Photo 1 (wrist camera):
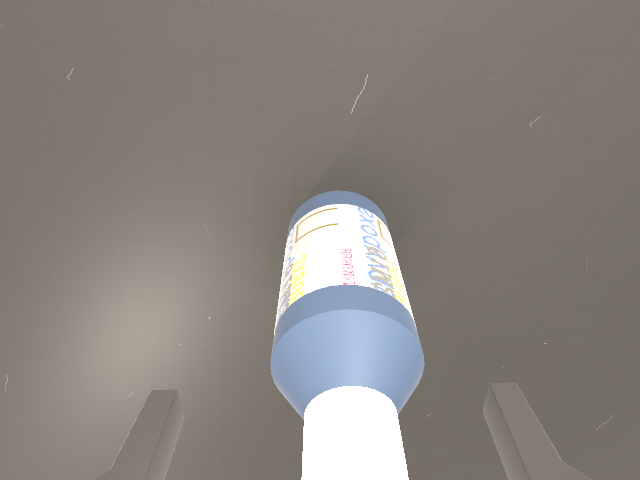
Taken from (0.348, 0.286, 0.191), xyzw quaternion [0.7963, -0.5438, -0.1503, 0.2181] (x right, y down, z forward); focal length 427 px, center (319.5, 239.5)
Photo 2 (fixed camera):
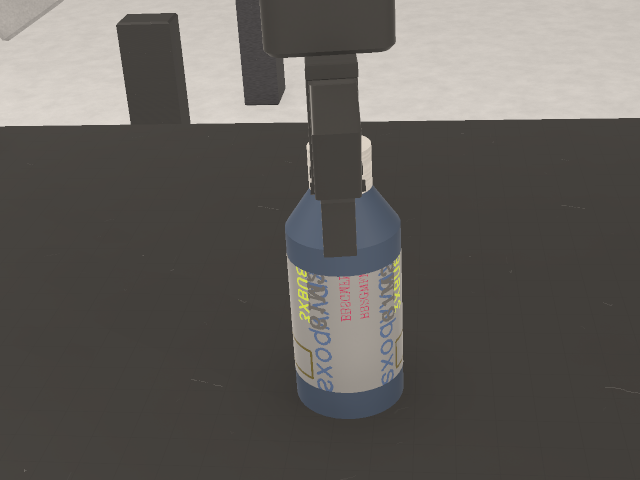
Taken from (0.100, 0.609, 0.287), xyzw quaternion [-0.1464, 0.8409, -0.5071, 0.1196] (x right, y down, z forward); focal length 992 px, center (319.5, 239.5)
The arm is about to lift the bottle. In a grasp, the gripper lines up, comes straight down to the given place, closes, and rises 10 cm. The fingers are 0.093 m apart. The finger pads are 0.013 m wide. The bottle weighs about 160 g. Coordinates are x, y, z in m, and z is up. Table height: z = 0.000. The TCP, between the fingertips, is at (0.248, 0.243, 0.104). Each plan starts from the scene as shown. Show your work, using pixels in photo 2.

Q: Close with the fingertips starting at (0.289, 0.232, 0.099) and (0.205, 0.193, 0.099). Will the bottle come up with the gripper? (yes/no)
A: Open fingertips: (262, 190) and (461, 175)
Their height above the table: 0.099 m
Way in: clear.
The fingers overlap it by 0.004 m from their tips.
They meet a corner or a slope.
That's too steep for friction to hold.
Answer: no

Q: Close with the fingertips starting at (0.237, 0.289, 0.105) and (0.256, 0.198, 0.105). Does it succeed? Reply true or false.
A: Open fingertips: (320, 245) and (352, 155)
Their height above the table: 0.105 m
Way in: clear.
The fingers overlap it by 0.022 m from their tips.
Width at the pads: 0.030 m
Once gripped, the pads press on it about 20° from head-on.
Weight: about 160 g
Center of mass: (345, 291), 0.000 m horizontally from the middle of where it's gripped
The pads can hold that.
Answer: true

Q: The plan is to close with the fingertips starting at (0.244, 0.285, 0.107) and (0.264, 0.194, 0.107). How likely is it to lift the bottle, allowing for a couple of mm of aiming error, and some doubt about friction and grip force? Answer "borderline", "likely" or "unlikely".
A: Open fingertips: (307, 236) and (341, 148)
Their height above the table: 0.107 m
Way in: clear.
The fingers overlap it by 0.021 m from their tips.
Width at the pads: 0.027 m
Once gripped, the pads press on it about 5° from head-on.
Weight: about 160 g
Center of mass: (345, 291), 0.007 m horizontally from the middle of where it's gripped
The pads can hold that.
Answer: likely

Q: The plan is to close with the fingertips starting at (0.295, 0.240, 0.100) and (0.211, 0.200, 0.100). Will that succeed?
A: Open fingertips: (243, 193) and (444, 178)
Their height above the table: 0.100 m
Way in: clear.
The fingers overlap it by 0.028 m from their tips.
They meet a corner or a slope.
That's too steep for friction to hold.
Answer: No

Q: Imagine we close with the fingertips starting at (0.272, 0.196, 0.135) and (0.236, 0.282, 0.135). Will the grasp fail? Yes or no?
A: Open fingertips: (321, 91) and (325, 169)
Their height above the table: 0.135 m
Way in: clear.
Between the pads: nothing. They close 0.008 m short of it.
Answer: Yes
